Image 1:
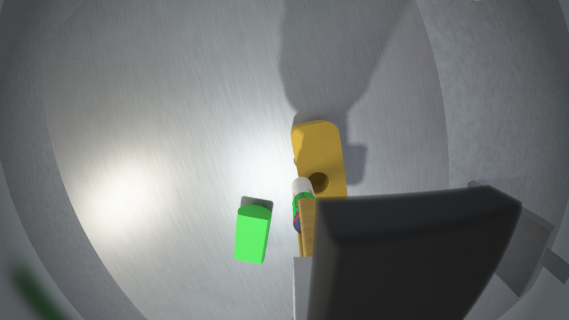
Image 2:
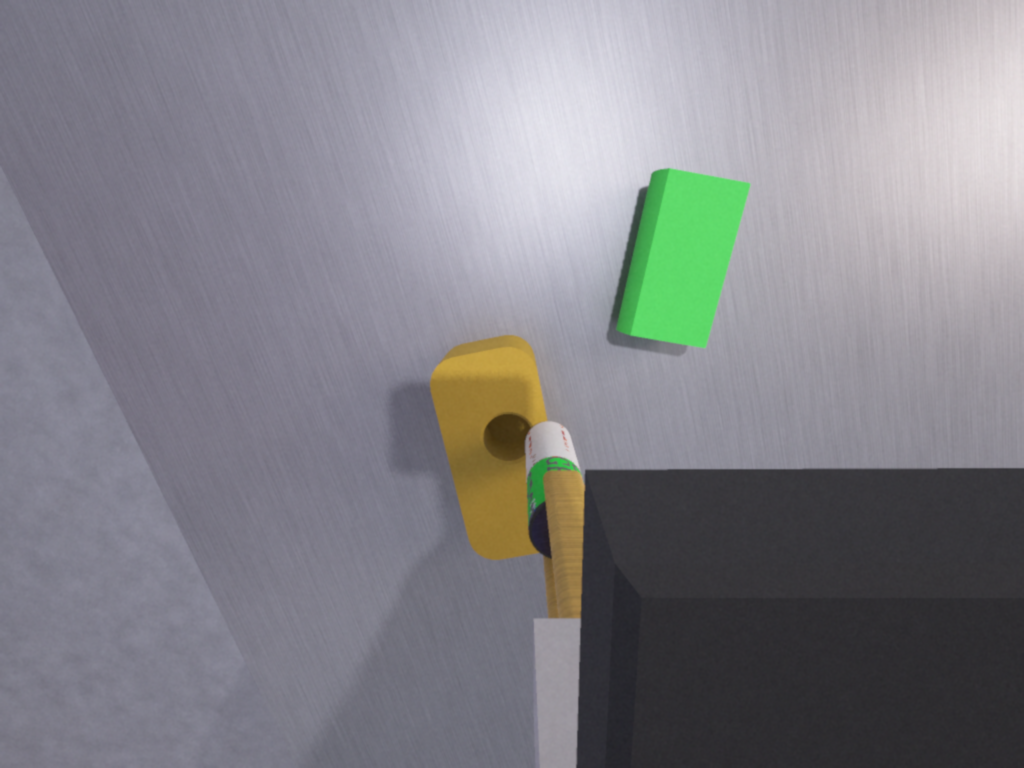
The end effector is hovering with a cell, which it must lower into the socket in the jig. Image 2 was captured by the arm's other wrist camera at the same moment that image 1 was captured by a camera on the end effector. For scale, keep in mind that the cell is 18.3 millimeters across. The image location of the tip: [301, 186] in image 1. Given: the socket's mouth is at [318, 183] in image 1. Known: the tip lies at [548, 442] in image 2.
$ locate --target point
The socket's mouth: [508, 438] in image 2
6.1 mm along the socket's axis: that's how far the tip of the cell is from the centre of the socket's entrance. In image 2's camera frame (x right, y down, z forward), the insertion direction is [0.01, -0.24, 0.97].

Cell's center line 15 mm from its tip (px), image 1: [302, 192]
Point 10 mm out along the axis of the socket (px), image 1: [319, 187]
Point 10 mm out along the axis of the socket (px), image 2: [507, 447]
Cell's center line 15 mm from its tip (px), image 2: [550, 457]
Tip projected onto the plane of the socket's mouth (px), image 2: [547, 437]
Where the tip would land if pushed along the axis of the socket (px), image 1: [301, 183]
